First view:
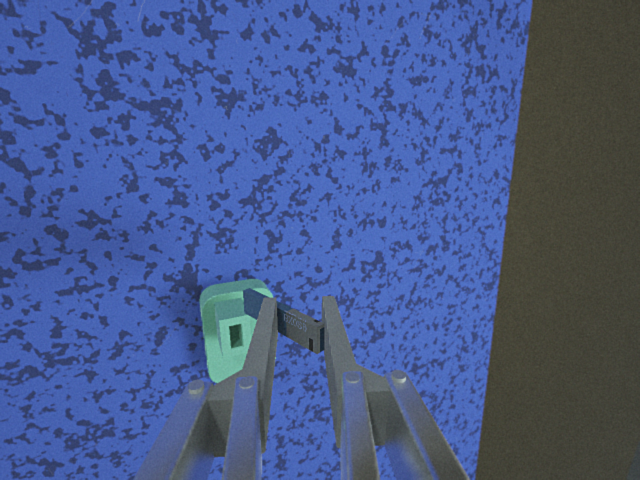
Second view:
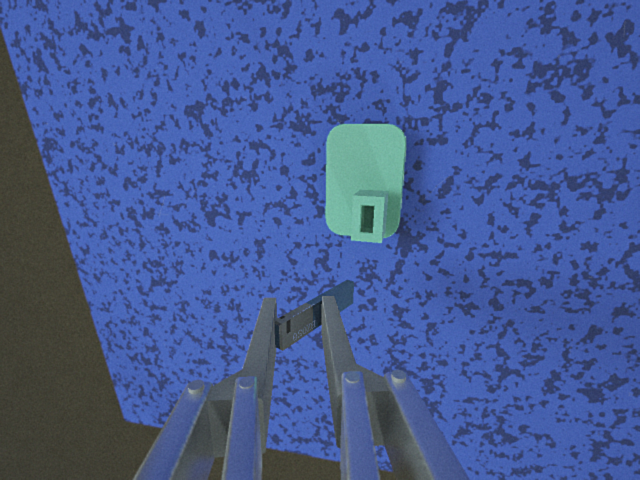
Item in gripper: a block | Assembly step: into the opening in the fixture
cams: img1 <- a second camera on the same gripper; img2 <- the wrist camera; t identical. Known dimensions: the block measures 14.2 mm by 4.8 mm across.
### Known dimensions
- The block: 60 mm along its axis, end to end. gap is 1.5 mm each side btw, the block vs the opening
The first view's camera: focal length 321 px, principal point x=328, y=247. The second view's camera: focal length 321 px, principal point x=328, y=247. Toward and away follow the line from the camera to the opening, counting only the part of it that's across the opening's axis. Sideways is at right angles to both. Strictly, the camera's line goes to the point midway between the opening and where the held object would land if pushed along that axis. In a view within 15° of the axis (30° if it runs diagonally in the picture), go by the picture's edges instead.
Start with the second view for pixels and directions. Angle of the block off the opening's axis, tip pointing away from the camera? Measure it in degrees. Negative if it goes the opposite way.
-10

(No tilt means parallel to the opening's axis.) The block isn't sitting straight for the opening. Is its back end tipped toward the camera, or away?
Away

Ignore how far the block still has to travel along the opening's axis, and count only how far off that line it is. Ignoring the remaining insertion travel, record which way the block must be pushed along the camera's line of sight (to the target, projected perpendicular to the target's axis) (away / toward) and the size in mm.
Toward, 36 mm

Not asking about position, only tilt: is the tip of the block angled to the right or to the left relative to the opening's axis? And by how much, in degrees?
Right, 21 degrees

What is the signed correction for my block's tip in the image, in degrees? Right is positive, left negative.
-21°
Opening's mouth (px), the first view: x=236, y=336
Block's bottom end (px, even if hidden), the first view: x=246, y=300
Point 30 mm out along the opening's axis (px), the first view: x=245, y=362
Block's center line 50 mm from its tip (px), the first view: x=306, y=331
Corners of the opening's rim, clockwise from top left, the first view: x=229, y=326, x=241, y=324, x=242, y=346, x=231, y=349
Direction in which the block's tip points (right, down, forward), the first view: [-0.75, -0.20, 0.64]
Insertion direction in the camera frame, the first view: [-0.43, -0.27, 0.86]
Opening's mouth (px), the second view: x=367, y=219
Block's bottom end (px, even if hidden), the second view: x=351, y=290
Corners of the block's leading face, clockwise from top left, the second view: x=349, y=280, x=353, y=282, x=352, y=301, x=348, y=299
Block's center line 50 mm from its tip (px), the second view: x=292, y=327
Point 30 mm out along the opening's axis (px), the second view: x=359, y=231
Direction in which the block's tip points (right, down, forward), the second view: [0.61, -0.24, 0.75]
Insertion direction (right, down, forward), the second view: [0.26, -0.29, 0.92]
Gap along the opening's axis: 25 mm
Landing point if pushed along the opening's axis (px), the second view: x=358, y=275
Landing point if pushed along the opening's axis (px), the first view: x=238, y=283
